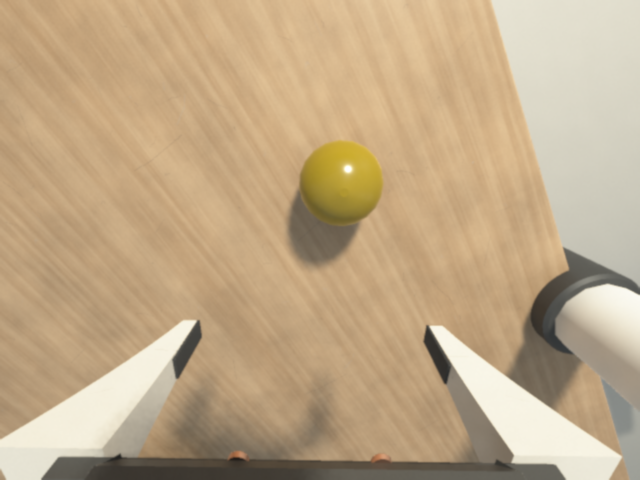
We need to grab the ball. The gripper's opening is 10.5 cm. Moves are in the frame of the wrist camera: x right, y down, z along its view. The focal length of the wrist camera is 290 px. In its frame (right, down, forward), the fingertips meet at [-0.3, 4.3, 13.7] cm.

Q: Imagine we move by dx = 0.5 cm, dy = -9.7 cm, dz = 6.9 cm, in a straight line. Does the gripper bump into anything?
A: No

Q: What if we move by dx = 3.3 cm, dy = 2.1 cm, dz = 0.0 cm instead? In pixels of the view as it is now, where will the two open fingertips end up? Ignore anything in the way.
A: [270, 373] and [493, 377]

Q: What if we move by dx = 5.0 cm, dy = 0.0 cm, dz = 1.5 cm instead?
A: [310, 319] and [510, 324]

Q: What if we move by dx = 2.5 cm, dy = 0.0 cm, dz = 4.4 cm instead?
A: [271, 306] and [439, 310]

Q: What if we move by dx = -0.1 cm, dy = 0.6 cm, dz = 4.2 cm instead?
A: [227, 317] and [398, 321]
